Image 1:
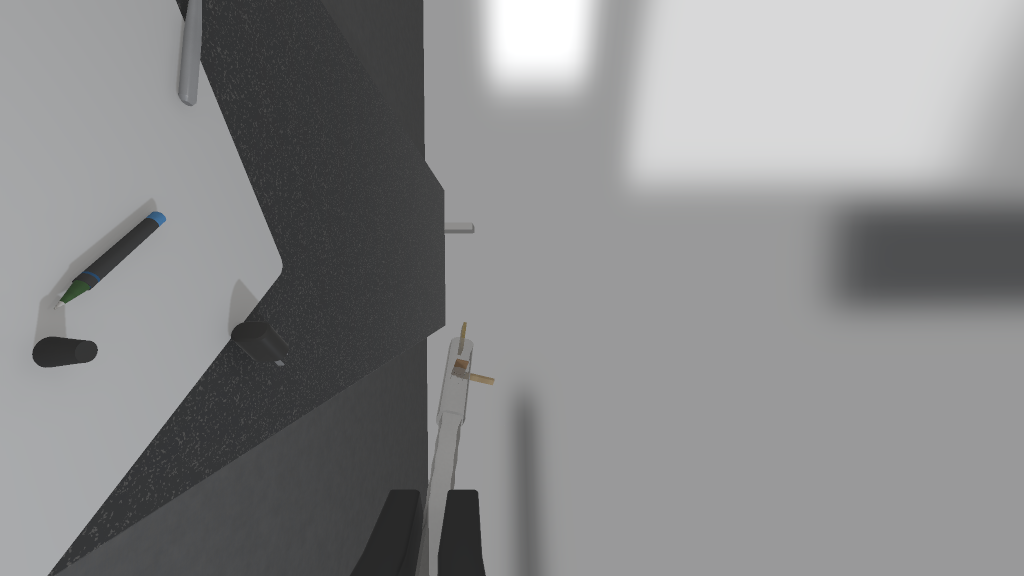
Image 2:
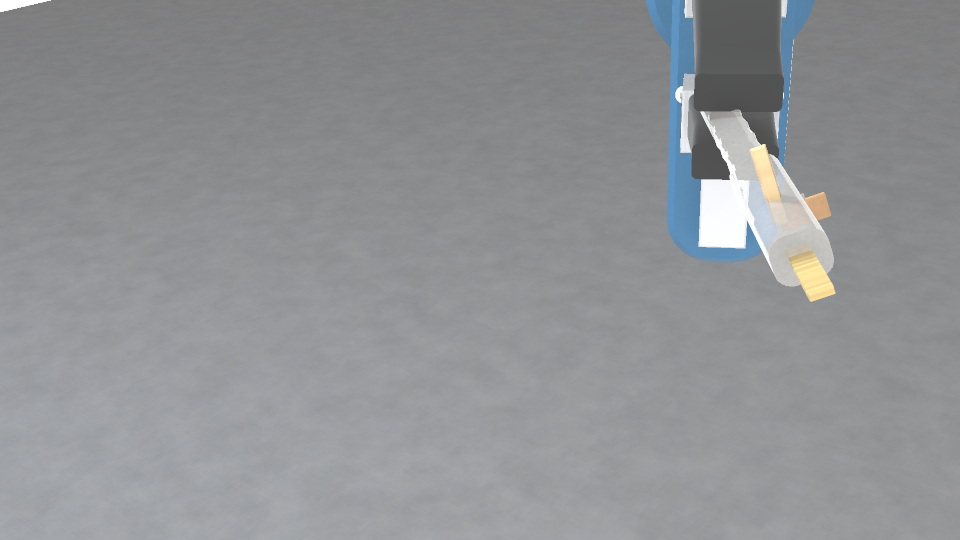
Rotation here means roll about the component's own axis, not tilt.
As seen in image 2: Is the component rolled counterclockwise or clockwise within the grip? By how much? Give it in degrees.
19.2 degrees counterclockwise
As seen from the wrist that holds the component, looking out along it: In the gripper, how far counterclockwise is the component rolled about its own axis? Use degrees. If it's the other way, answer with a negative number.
-19.2
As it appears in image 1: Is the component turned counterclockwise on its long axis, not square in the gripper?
No
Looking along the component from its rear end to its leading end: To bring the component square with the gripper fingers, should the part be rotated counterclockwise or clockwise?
Counterclockwise
